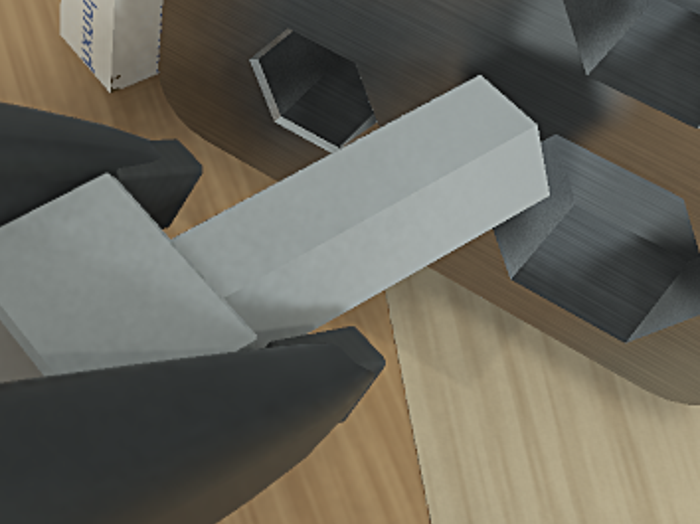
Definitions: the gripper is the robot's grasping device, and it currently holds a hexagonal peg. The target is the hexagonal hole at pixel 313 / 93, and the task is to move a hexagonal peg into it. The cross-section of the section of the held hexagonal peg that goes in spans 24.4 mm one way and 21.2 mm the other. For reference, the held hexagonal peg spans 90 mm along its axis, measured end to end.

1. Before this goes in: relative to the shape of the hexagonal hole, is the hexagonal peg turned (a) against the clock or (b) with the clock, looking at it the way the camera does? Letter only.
b

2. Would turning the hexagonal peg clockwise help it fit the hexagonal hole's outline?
No.

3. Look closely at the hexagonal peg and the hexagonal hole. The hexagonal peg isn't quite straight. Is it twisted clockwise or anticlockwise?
clockwise

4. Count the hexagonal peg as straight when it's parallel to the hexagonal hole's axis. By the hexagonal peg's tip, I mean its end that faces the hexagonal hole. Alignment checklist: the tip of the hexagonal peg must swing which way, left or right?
left

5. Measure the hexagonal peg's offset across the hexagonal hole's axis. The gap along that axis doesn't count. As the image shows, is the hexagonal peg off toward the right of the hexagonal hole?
Yes

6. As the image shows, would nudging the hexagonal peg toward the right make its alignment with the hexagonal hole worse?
Yes

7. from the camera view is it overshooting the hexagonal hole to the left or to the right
to the right

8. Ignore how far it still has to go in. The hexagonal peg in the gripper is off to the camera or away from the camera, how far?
To the camera, 28.6 mm.

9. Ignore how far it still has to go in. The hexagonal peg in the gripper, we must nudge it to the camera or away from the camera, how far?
Away from the camera, 28.6 mm.

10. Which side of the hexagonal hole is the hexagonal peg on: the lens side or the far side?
the lens side

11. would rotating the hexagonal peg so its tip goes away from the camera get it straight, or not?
yes
